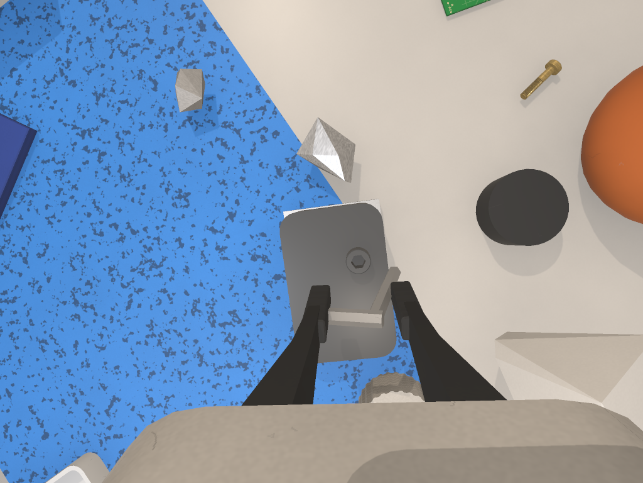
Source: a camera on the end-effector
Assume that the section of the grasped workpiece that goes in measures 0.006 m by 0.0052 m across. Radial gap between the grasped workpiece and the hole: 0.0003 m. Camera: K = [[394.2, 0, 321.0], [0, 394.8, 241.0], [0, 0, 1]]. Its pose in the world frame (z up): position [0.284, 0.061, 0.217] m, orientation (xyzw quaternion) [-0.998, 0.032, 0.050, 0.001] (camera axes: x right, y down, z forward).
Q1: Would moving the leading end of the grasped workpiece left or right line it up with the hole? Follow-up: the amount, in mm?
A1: Left, 16.4 mm

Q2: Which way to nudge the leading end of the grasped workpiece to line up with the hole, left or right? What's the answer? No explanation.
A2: Left

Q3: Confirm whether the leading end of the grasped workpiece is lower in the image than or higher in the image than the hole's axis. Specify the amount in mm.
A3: Lower, 4.0 mm

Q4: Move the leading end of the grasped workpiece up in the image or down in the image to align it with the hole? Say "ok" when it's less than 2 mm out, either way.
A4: Up

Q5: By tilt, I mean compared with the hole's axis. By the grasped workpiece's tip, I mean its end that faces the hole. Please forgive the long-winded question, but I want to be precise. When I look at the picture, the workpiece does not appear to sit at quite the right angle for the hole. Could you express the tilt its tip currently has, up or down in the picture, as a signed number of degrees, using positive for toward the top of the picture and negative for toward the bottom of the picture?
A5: +10°

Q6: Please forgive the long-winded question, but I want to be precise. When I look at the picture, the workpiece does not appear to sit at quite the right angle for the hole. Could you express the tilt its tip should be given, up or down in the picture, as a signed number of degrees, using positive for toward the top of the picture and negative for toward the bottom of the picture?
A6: -10°

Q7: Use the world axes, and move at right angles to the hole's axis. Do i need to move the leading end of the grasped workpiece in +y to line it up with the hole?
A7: Yes

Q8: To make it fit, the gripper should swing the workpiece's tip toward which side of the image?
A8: Left

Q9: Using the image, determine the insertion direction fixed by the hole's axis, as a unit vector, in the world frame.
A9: [-0.01, 0.12, -0.99]

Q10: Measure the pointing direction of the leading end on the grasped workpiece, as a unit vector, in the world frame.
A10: [0.24, 0.26, -0.93]

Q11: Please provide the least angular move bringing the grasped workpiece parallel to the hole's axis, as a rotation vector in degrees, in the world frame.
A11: [-9, 14, 2]
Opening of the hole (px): (358, 261)
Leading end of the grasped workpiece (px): (394, 271)
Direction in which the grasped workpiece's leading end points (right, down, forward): [0.32, -0.28, 0.91]

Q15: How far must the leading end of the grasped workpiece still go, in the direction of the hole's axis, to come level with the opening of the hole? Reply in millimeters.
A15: Can't tell exactly from nearly end-on: roughly 0 to 6 mm. A look from the side would help.
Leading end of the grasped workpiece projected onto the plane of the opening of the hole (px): (394, 271)
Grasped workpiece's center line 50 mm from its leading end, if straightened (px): (409, 301)
